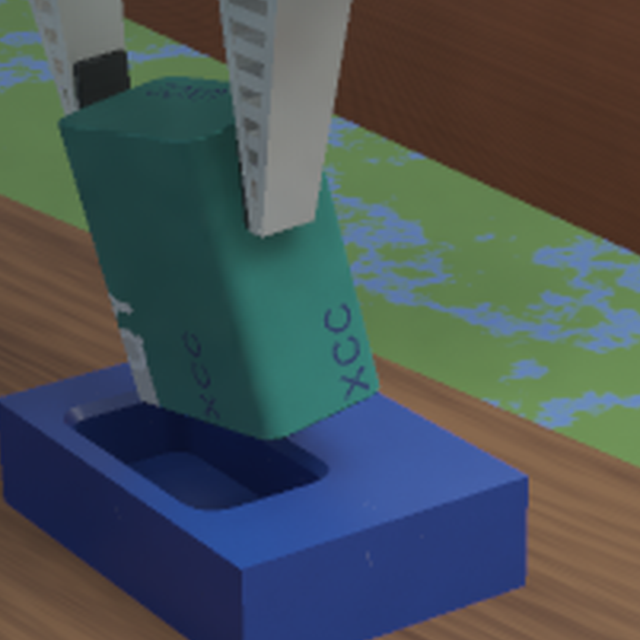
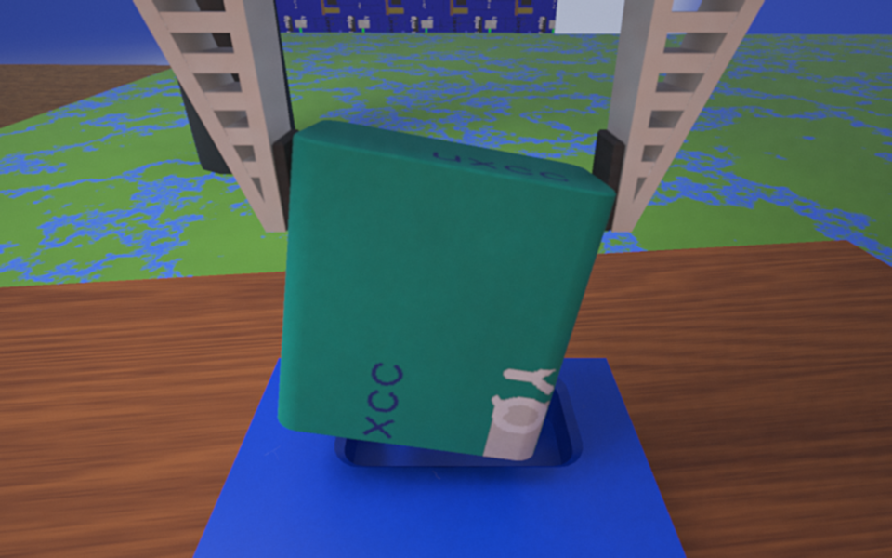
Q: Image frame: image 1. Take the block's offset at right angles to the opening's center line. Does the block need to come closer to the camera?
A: No.
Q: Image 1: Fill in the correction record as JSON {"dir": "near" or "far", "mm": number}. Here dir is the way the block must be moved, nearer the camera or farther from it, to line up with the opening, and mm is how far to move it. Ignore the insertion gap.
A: {"dir": "far", "mm": 4.8}
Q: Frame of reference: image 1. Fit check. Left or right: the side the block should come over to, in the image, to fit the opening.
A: Left
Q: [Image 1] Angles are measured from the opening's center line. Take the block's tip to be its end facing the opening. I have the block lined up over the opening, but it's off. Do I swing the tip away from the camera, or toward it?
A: Away from the camera.
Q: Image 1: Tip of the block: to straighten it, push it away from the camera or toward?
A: Away
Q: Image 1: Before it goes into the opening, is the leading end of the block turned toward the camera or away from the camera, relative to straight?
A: toward
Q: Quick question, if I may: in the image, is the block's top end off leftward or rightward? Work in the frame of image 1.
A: It is off 13° leftward.
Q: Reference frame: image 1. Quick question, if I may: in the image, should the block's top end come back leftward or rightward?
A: It should come back 13° rightward.
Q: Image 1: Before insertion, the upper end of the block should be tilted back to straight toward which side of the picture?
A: Right
